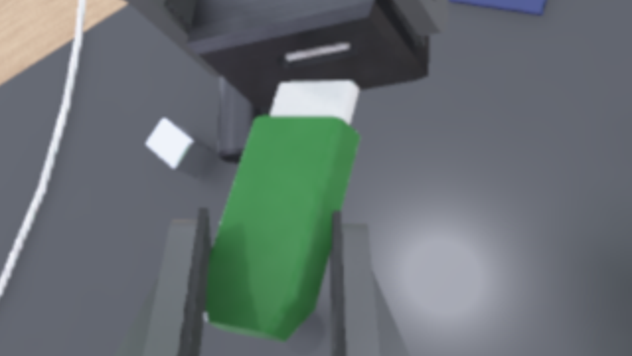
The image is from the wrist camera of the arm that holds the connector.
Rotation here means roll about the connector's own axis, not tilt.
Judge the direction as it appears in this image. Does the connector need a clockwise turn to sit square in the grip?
Yes
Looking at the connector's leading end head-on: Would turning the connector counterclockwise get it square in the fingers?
Yes
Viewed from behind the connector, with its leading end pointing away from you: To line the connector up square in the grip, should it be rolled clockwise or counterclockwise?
Clockwise
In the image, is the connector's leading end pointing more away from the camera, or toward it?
Away
